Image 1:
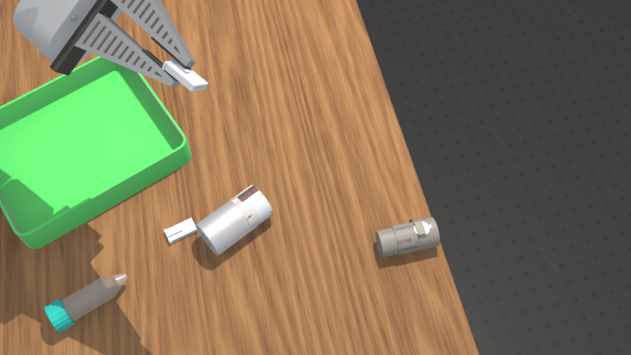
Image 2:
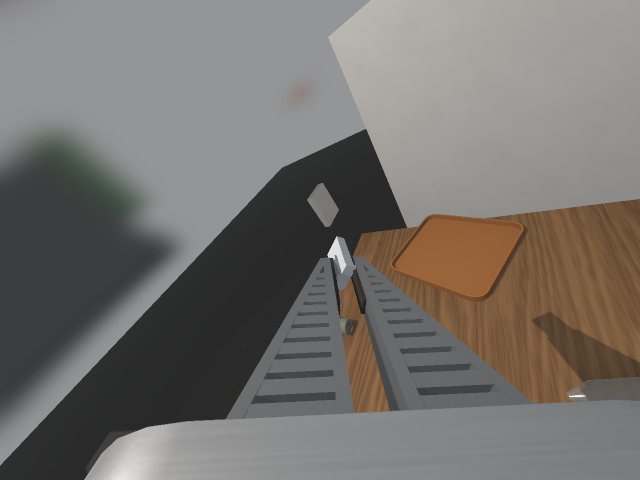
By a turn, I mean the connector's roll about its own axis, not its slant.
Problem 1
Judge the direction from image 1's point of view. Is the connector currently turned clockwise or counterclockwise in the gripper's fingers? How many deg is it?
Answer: 23° counterclockwise
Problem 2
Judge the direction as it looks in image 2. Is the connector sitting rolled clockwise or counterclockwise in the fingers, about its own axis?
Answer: clockwise
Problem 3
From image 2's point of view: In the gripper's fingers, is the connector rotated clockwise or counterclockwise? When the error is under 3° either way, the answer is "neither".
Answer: clockwise
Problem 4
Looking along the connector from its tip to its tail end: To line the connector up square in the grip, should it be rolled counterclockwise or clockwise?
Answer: clockwise
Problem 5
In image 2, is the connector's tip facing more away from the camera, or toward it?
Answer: away
